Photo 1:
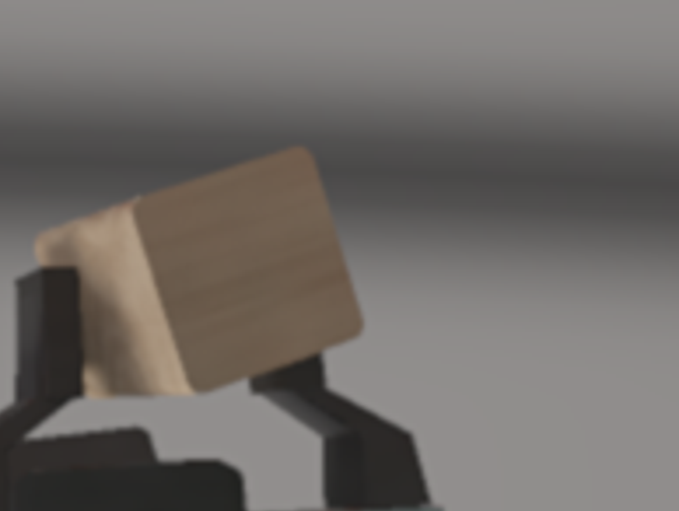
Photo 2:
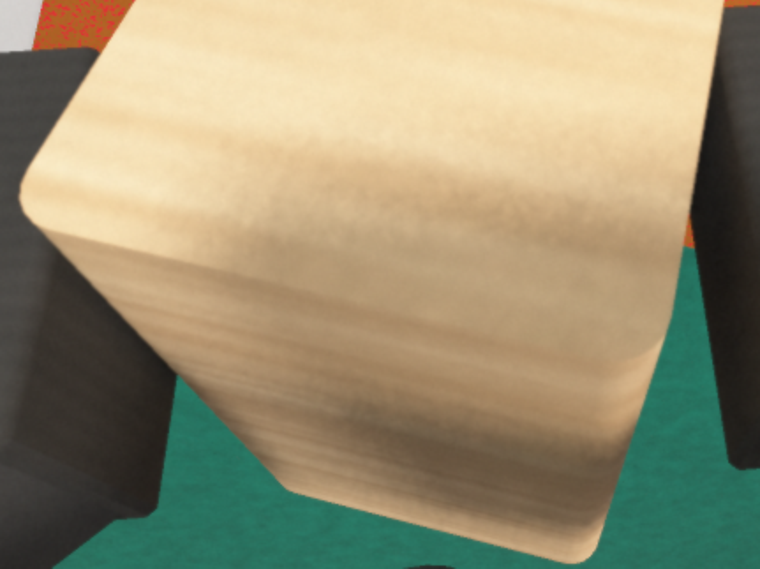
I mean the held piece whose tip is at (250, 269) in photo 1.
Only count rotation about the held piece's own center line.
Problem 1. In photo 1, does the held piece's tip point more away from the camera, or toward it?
toward
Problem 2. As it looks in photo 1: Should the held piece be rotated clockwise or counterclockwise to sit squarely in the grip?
clockwise
